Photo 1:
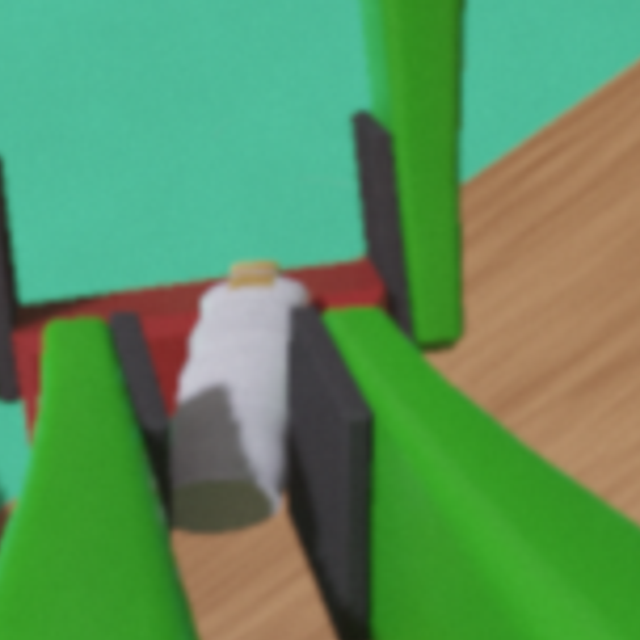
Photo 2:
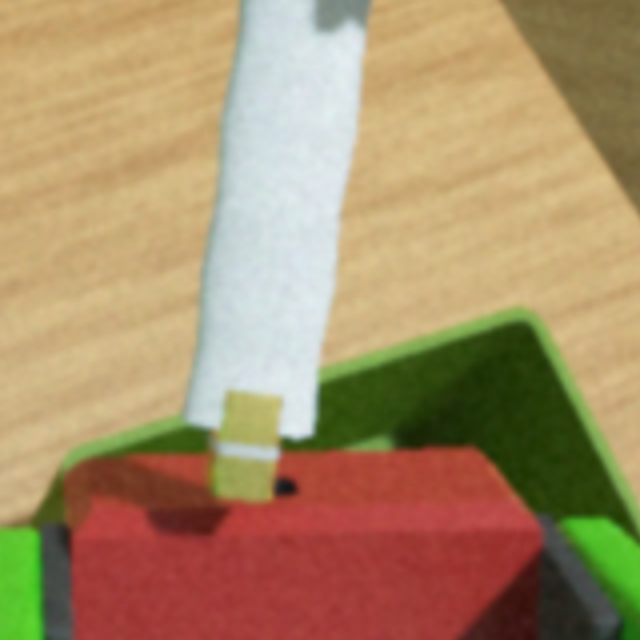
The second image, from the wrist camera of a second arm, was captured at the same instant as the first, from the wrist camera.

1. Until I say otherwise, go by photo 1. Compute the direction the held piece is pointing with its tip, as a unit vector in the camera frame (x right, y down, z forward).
[0.15, -0.20, 0.97]

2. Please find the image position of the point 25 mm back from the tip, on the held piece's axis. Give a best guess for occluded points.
(241, 370)

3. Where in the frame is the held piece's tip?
(258, 285)

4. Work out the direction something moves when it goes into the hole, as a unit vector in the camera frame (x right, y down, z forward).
[0.03, -0.12, 0.99]

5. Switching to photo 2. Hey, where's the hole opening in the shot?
(263, 486)

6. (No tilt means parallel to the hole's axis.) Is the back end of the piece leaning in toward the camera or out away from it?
away

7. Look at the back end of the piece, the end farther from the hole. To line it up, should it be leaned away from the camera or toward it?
Toward it

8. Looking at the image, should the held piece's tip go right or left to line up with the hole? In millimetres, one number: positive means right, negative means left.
2.0

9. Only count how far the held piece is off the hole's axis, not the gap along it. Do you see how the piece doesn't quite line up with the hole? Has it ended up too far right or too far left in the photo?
It's ended up too far left.

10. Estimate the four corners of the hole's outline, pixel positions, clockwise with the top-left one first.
(225, 477), (292, 475), (301, 496), (233, 497)

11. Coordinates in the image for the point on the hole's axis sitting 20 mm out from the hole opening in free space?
(266, 234)

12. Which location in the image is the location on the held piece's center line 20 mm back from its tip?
(274, 223)

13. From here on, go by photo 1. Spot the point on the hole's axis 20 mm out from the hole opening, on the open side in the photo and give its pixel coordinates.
(250, 439)

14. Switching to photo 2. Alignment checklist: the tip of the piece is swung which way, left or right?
left

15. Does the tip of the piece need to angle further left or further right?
Further right

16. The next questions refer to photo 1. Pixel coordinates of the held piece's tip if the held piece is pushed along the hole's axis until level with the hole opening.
(256, 279)

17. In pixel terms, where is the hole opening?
(235, 380)

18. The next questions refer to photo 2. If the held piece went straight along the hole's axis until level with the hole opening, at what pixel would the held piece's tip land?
(236, 525)

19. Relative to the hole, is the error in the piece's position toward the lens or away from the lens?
Toward the lens

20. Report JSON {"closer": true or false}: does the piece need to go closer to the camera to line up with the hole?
{"closer": false}

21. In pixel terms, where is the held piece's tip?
(237, 492)

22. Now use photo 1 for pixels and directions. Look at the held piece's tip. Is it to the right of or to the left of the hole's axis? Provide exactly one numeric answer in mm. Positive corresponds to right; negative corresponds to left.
1.8

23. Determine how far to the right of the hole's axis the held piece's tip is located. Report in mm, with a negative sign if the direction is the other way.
1.8
